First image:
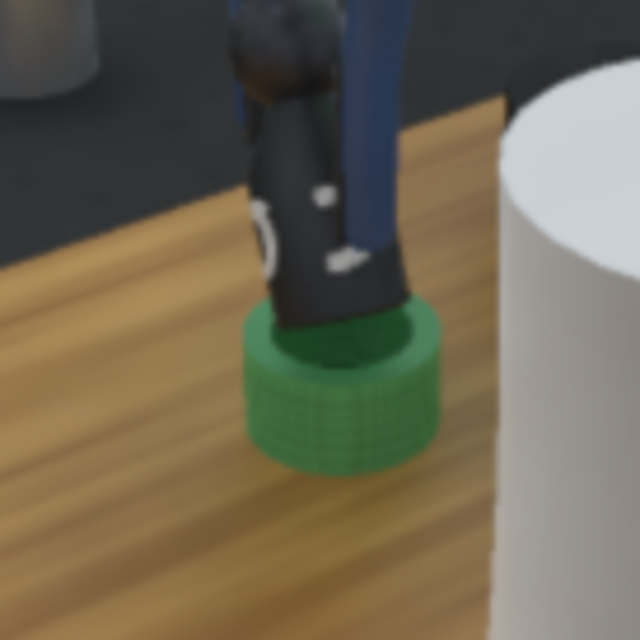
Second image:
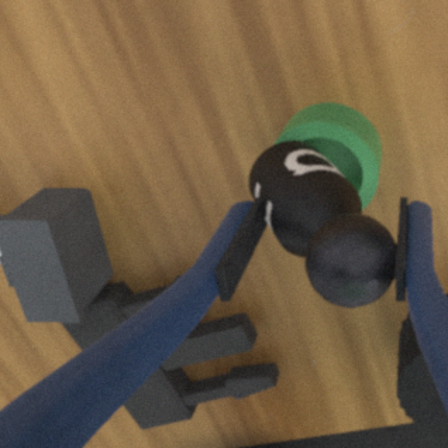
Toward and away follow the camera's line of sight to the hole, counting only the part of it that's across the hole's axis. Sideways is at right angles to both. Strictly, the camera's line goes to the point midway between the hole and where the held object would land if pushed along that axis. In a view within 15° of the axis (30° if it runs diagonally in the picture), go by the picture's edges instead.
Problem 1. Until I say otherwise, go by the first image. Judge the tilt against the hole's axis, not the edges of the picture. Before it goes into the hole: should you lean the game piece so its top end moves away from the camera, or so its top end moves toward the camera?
toward
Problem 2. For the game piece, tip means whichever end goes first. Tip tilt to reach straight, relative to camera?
28° away from the camera.
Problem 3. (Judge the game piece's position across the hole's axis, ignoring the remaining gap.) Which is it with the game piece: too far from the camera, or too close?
Too close to the camera, 6 mm.
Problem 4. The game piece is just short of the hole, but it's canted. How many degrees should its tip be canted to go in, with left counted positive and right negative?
+11°
